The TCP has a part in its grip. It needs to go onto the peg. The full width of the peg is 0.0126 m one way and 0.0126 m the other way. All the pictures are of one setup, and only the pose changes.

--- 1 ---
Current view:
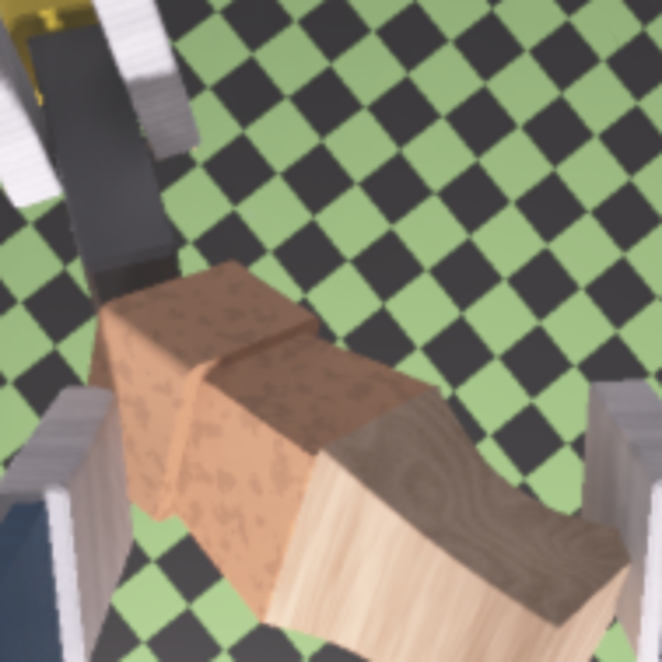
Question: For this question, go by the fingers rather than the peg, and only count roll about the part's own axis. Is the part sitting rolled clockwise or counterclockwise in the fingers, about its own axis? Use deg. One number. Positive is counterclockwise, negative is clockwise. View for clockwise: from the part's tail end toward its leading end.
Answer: -23
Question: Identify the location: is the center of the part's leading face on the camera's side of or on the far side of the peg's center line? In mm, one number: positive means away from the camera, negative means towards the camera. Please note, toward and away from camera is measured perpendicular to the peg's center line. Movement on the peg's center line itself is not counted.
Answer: 0.2
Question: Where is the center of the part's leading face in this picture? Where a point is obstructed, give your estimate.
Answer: (156, 357)
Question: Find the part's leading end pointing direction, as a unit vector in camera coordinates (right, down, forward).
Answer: [-0.74, -0.54, 0.39]

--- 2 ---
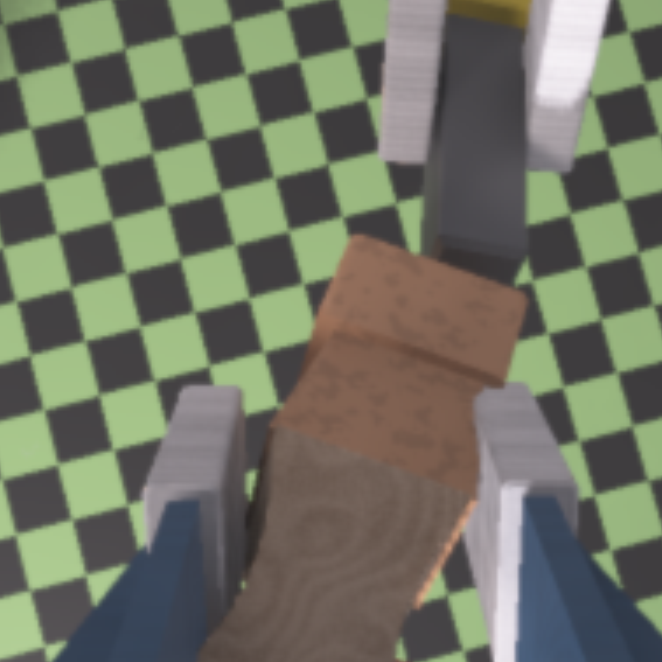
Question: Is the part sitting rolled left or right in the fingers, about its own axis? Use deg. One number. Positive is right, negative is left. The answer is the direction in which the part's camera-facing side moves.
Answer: 12
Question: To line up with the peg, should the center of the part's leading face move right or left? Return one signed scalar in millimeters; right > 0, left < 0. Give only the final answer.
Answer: 6.9
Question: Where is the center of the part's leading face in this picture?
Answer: (418, 322)
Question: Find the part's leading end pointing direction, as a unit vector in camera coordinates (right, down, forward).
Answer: [0.28, -0.75, 0.60]

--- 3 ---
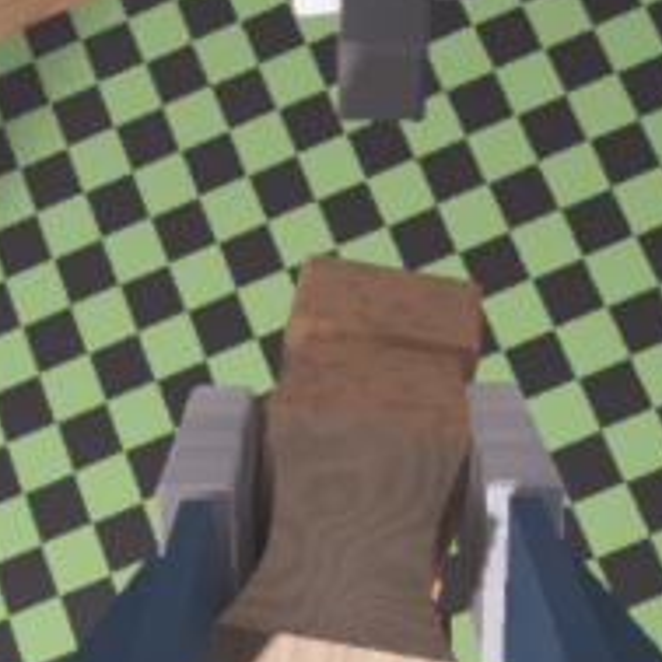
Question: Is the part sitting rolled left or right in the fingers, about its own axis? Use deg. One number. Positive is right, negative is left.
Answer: 8
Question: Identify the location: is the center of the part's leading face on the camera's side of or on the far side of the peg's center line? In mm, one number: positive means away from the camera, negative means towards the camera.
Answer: 18.7
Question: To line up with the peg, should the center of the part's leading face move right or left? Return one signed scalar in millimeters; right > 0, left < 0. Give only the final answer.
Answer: -0.9
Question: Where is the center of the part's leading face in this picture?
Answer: (380, 339)
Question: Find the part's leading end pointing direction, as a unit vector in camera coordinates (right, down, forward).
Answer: [0.12, -0.64, 0.76]

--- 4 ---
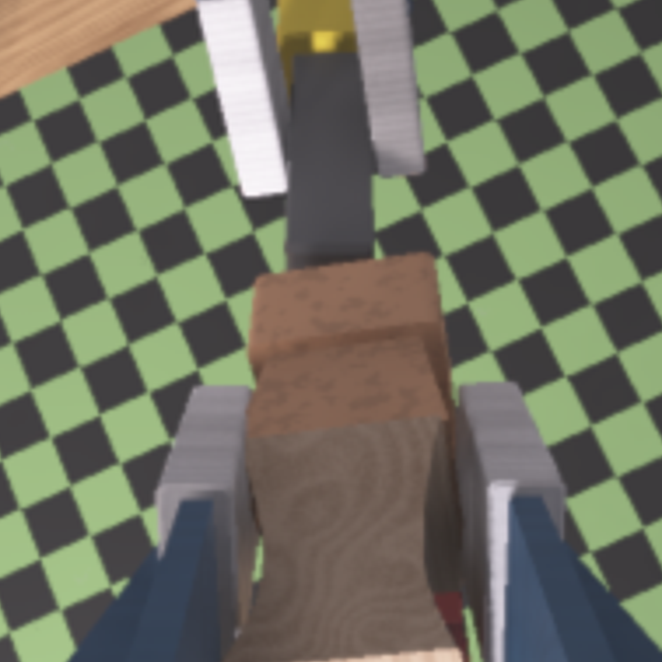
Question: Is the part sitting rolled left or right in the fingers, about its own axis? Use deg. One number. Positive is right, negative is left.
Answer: -9
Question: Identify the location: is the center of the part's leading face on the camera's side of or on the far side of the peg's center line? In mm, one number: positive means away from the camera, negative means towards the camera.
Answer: -0.3
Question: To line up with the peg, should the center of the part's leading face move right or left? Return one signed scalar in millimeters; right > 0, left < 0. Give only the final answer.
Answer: -3.7
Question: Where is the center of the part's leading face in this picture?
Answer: (357, 335)
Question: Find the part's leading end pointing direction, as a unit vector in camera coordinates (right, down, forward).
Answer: [0.01, -0.67, 0.74]

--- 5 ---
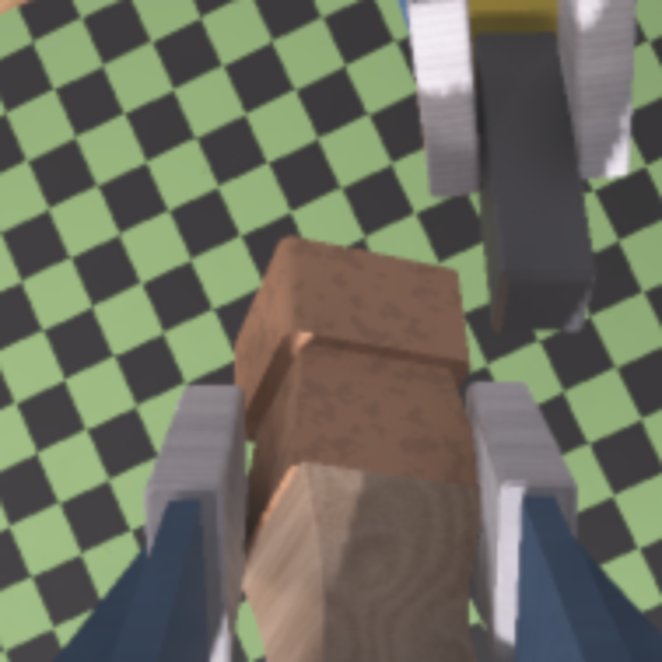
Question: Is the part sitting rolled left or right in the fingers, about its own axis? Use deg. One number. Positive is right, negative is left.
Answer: 19
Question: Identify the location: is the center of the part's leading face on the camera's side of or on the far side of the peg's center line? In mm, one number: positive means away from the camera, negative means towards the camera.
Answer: -5.0
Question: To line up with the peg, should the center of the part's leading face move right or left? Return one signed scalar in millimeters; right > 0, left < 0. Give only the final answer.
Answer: 26.3
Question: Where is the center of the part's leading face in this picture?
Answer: (343, 309)
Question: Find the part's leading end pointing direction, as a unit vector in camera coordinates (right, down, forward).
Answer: [-0.05, -0.84, 0.55]
